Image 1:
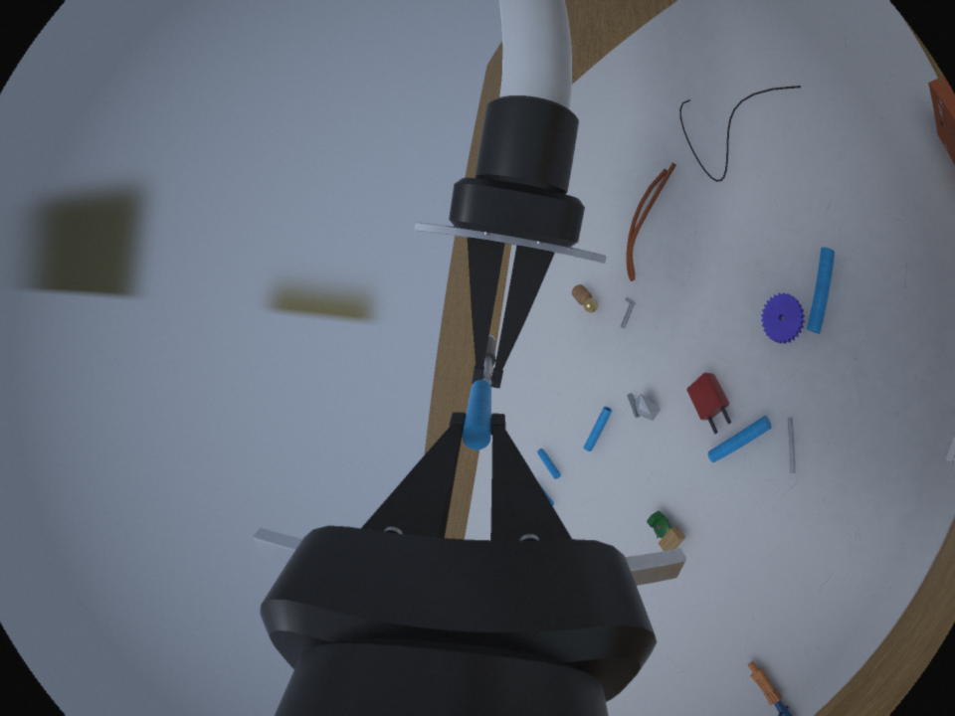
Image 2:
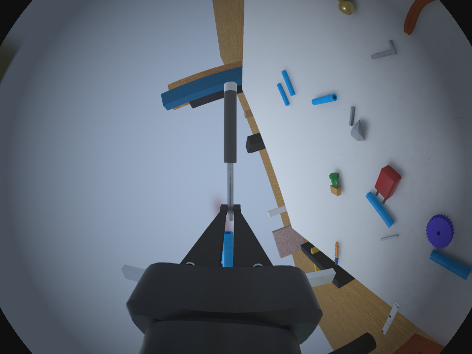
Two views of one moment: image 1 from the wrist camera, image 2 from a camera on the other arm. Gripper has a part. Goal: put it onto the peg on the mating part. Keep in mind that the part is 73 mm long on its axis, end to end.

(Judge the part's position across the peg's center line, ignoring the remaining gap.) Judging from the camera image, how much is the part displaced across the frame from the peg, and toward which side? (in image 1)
4 mm toward the left
